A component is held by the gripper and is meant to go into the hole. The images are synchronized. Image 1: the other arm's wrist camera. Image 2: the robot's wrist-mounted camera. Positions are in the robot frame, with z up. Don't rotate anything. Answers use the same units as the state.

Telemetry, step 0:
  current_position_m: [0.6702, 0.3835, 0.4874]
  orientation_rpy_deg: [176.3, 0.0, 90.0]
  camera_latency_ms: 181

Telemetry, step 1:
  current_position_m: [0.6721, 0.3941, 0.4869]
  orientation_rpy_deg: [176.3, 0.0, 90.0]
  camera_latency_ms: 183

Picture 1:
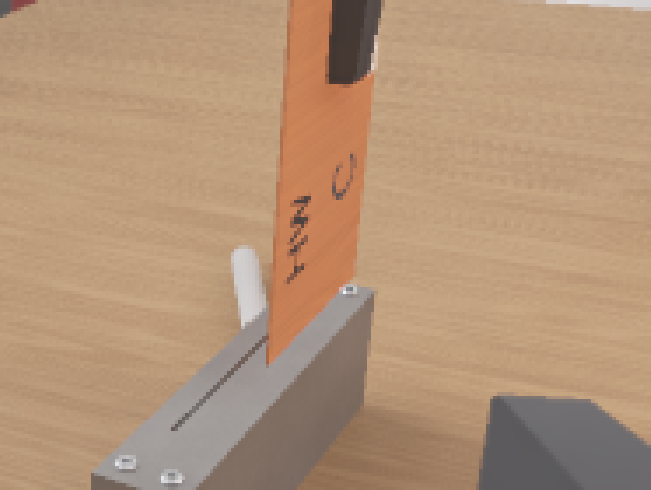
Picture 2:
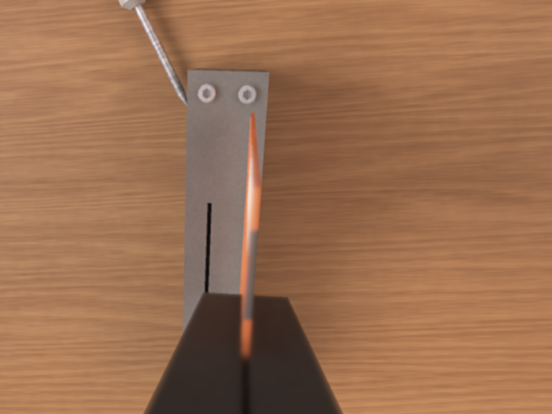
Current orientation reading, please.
[176.3, 0.0, 90.0]

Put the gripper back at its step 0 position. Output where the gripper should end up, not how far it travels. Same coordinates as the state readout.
[0.6702, 0.3835, 0.4874]
